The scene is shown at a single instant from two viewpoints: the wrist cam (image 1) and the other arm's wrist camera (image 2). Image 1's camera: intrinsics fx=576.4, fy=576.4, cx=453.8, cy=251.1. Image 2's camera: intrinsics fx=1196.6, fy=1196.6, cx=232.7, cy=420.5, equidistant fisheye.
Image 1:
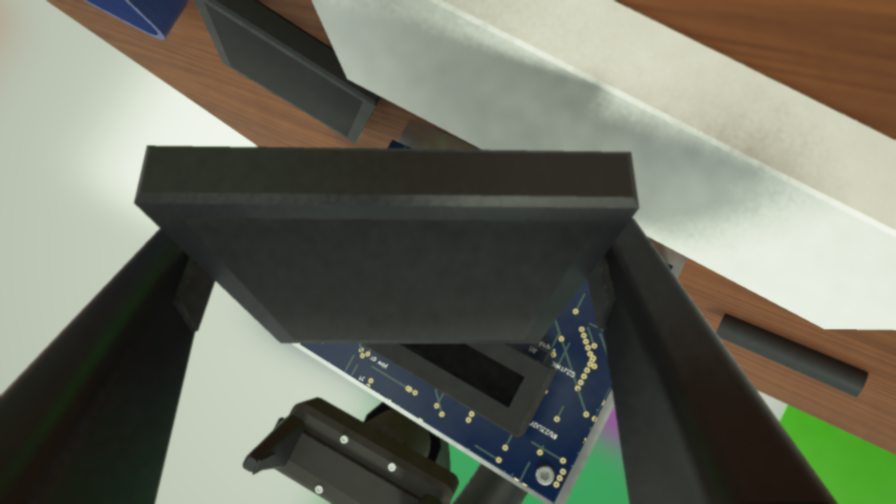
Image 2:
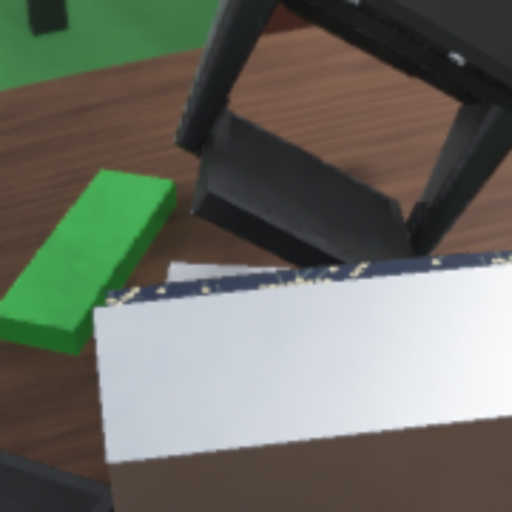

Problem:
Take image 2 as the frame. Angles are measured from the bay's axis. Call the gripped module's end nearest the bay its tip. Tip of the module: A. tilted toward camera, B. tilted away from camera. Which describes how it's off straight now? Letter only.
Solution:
A
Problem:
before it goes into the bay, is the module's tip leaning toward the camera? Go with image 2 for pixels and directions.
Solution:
yes
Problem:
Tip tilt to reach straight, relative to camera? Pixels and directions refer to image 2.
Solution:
16° away from the camera.
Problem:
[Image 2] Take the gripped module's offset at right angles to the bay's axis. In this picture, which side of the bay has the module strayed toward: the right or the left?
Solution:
It has strayed toward the right.
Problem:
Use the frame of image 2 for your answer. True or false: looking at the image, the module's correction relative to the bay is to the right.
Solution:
False
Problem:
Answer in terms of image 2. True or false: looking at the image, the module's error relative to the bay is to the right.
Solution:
True
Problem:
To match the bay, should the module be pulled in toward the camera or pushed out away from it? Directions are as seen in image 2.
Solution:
Pulled in
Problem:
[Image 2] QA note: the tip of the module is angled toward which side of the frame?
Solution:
Left
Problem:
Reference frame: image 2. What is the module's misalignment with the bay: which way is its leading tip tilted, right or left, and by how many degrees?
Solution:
Left, 5 degrees
